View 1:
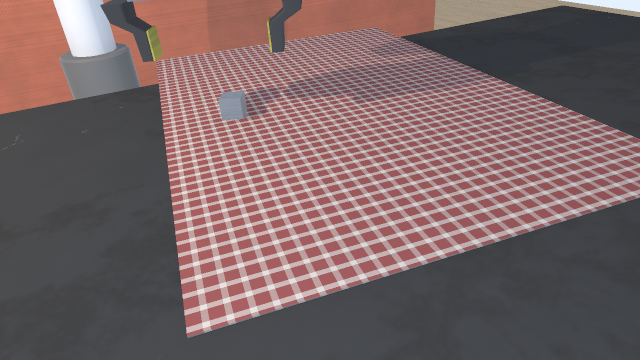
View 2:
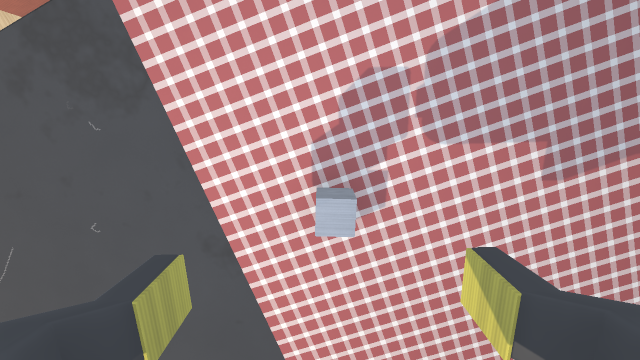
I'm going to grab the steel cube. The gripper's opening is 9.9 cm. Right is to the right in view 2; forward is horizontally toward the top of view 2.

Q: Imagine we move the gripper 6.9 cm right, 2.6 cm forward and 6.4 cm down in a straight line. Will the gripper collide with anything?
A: Yes.
